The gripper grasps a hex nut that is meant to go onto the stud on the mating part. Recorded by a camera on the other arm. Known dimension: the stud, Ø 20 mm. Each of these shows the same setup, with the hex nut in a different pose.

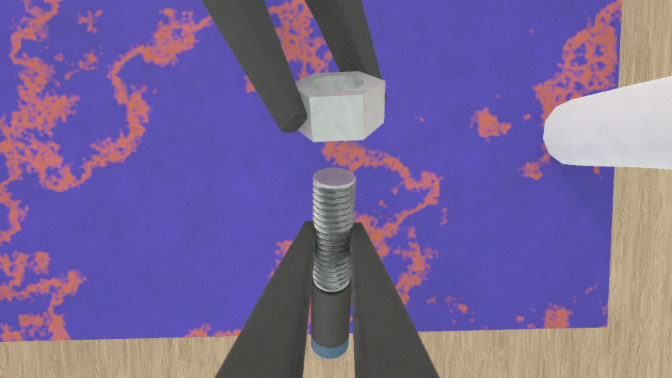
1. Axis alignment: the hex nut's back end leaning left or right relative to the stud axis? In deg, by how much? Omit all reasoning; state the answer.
Left, 4 degrees
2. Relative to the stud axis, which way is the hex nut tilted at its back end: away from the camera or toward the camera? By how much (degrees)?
Toward, 3 degrees
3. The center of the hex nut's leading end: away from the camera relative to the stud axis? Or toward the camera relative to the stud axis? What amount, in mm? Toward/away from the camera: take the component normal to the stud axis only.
Toward, 2.5 mm

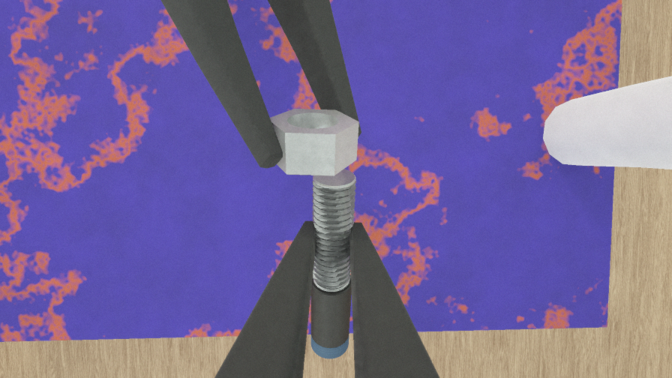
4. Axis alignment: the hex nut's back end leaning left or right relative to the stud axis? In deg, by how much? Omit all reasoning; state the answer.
0 degrees
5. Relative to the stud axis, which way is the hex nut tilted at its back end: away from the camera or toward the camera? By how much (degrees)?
Away, 1 degree
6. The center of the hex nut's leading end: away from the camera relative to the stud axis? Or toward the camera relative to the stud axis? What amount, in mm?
Toward, 2.3 mm

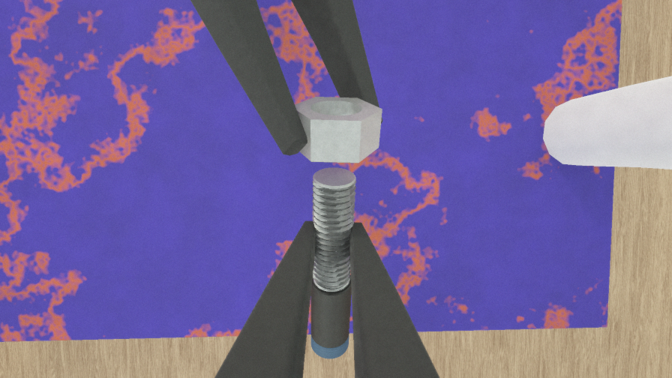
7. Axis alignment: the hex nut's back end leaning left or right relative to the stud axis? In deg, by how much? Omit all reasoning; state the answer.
0 degrees
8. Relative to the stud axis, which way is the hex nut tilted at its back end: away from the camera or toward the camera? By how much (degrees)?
0 degrees
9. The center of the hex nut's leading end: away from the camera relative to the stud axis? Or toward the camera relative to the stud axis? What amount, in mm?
0.0 mm

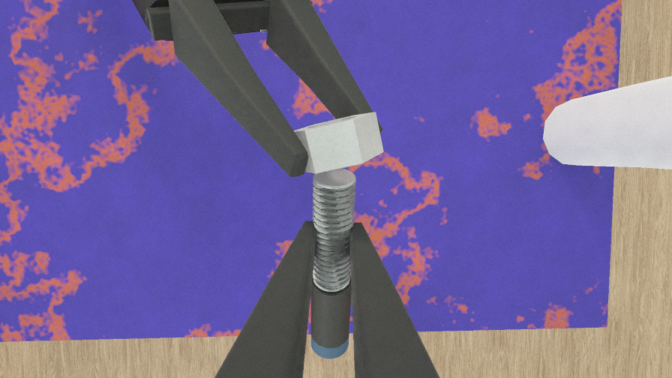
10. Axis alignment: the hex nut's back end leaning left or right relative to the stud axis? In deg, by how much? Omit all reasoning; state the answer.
Left, 15 degrees
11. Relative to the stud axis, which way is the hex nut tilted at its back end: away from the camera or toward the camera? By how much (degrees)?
Away, 15 degrees
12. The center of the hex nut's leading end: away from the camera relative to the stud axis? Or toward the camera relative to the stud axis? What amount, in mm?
Toward, 2.9 mm

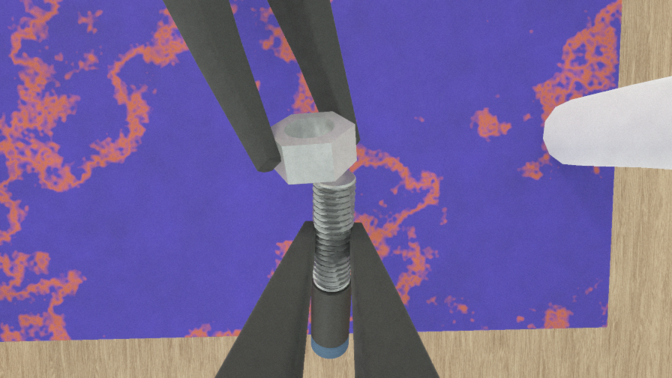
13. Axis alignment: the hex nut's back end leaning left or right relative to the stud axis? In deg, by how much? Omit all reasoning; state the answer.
Left, 6 degrees
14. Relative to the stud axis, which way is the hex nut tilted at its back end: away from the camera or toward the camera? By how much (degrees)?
Toward, 4 degrees
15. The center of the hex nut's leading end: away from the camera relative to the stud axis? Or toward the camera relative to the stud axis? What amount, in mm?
Toward, 1.1 mm

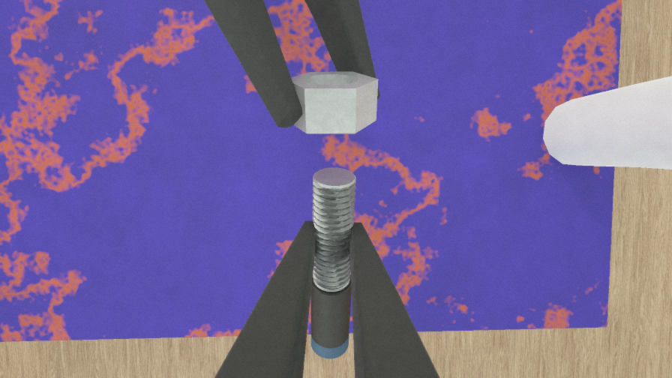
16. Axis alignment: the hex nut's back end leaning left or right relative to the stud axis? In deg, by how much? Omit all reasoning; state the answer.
Left, 2 degrees
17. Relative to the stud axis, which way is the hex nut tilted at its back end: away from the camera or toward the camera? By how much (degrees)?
Away, 1 degree
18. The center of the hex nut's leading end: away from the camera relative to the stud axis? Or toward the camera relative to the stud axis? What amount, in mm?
Away, 2.3 mm

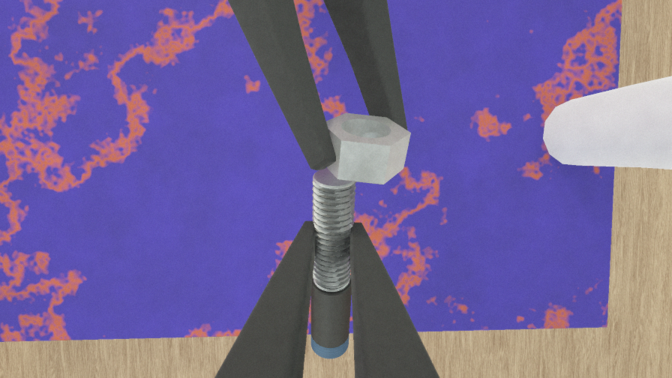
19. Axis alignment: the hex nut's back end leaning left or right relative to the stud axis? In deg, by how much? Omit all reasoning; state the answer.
Right, 3 degrees
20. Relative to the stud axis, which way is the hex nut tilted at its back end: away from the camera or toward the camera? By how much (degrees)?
Toward, 2 degrees
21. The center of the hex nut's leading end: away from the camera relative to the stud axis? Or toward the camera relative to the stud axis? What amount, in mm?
Away, 0.8 mm

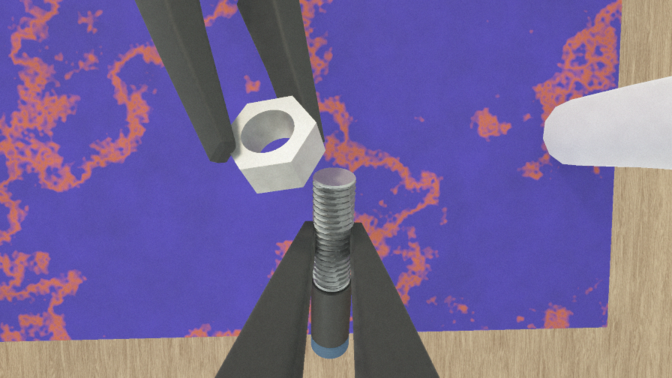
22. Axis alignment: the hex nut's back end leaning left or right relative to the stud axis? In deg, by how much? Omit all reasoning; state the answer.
Left, 14 degrees
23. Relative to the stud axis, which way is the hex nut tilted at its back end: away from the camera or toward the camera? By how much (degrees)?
Toward, 29 degrees
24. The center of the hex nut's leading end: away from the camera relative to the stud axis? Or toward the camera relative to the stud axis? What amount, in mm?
Toward, 5.7 mm
